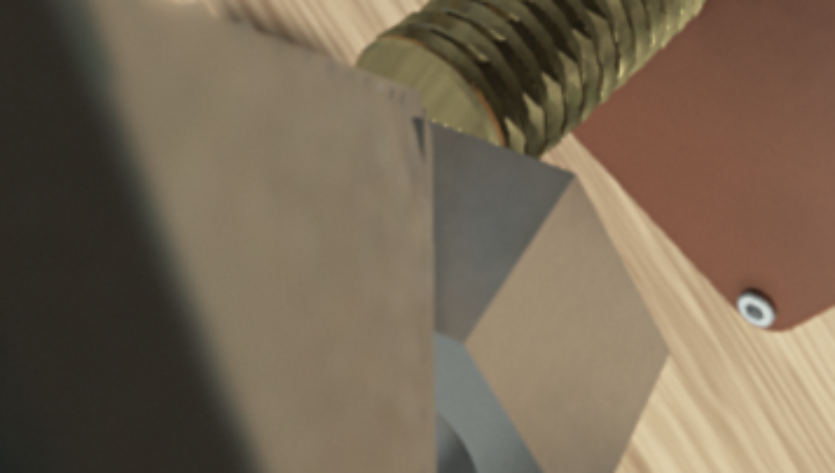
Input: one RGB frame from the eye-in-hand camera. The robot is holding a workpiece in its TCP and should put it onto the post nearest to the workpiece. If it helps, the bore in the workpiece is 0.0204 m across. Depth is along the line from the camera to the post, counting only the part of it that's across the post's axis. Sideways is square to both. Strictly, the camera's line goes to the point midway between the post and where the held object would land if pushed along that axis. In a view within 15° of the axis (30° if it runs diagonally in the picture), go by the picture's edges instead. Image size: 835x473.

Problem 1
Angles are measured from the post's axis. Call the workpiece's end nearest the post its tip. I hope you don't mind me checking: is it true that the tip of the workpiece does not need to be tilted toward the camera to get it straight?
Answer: No
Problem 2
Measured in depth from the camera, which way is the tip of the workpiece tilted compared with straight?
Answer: Away from the camera
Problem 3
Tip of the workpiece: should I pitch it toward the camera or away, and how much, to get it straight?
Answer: Toward, 4°
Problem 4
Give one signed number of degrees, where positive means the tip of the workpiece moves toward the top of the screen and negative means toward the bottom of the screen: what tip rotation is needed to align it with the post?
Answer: -9
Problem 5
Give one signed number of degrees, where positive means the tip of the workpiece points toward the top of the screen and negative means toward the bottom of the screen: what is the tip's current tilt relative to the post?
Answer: 9
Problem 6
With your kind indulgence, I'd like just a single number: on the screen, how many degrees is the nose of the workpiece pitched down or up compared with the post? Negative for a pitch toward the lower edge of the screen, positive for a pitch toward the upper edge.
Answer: +9°
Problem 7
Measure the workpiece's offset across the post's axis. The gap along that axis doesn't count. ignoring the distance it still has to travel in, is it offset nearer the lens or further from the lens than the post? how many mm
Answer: nearer the lens, 3 mm
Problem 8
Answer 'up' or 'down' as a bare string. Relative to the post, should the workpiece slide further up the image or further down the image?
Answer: up
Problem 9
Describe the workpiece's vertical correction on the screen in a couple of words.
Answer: Move it up
